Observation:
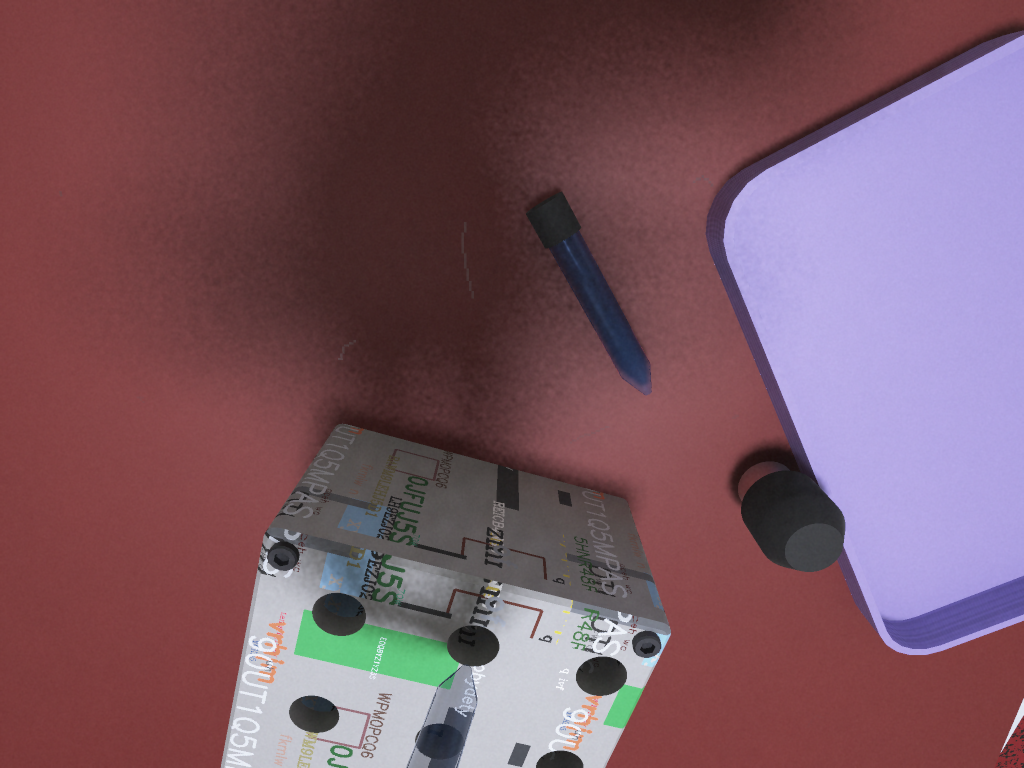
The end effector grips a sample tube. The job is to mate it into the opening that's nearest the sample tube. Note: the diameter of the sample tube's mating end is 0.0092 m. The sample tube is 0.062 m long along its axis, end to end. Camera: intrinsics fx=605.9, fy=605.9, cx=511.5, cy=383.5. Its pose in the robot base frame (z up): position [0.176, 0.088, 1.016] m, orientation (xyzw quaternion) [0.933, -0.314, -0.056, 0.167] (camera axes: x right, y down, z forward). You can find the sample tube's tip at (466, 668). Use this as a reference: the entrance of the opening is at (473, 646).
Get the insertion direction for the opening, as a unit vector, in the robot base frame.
[0.00, 0.00, -1.00]
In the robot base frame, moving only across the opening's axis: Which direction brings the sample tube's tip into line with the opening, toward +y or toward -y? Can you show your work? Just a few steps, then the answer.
Move to the right ≈ 1.1 mm, along [0.74, -0.67, 0.00]
Move further from the camera ≈ 0.8 mm, along [-0.67, -0.74, 0.00]
y: 1.1 × -0.67 + 0.8 × -0.74 = -1.3 mm
So: -y
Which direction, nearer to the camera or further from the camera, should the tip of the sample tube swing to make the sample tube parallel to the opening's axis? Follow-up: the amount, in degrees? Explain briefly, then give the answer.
If it were straight, the sample tube would be seen about 46° from end-on
It's seen about 45° from end-on
Its tail end leans 46 - 45 = 1° nearer to the camera, so its tip points further from the camera
So: 1° nearer
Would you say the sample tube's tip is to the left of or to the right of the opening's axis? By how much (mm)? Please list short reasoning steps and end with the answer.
Tip at (466, 668), opening at (473, 646)
Gap along the axis ≈ 7.5 mm
Pushed straight in, it lands at (468, 643)
Its miss has a component of 4.7 px to the left
Scale that way ≈ 4.23 px/mm
Offset = 4.7 / 4.23 = 1.1 mm
So: 1.1 mm left
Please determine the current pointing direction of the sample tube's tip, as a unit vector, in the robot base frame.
[0.12, -0.15, -0.98]
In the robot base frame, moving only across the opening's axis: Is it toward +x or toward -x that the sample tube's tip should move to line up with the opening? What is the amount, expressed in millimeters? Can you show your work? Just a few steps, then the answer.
Move to the right ≈ 1.1 mm, along [0.74, -0.67, 0.00]
Move further from the camera ≈ 0.8 mm, along [-0.67, -0.74, 0.00]
x: 1.1 × 0.74 + 0.8 × -0.67 = 0.3 mm
So: 0.3 mm +x
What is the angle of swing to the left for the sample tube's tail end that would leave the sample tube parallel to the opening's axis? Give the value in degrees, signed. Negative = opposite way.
-11
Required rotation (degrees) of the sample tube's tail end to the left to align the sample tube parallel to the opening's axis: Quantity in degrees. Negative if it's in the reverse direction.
-11
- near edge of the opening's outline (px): (475, 625)
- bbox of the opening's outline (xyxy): [447, 625, 499, 666]
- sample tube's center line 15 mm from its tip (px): (447, 723)
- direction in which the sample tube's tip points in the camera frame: [0.18, -0.30, 0.94]
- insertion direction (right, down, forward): [0.00, -0.35, 0.94]
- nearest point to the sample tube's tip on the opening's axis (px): (471, 671)
